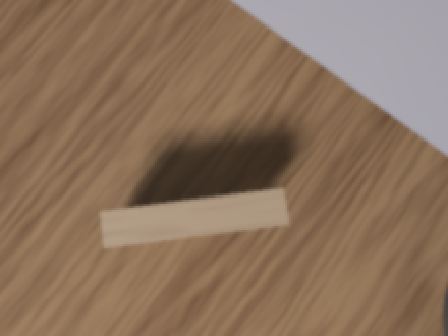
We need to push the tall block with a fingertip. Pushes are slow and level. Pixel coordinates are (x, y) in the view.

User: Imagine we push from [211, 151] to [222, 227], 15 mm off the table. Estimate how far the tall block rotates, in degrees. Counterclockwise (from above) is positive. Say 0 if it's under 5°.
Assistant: -20

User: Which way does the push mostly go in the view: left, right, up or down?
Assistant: down
